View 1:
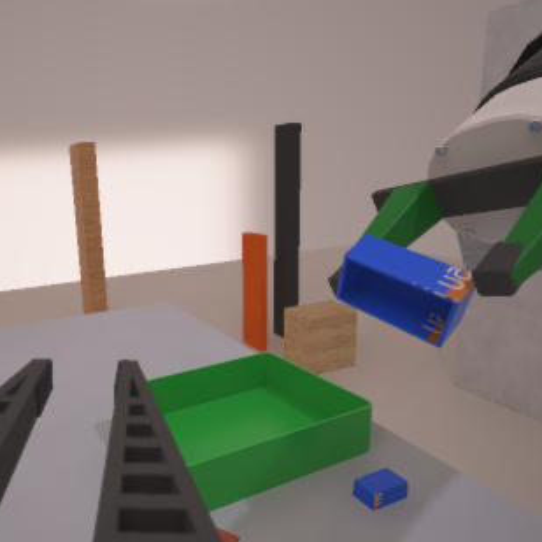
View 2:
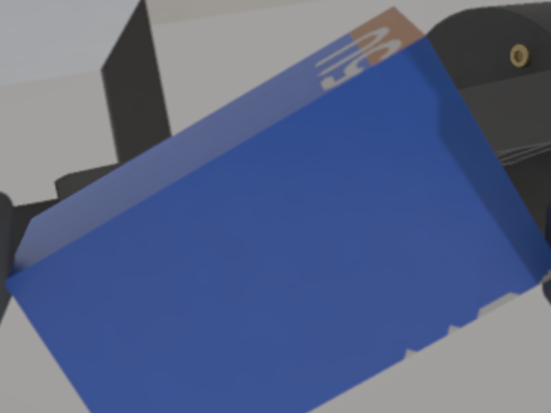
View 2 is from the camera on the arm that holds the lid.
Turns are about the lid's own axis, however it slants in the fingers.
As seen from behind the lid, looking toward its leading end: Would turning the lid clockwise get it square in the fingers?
Yes
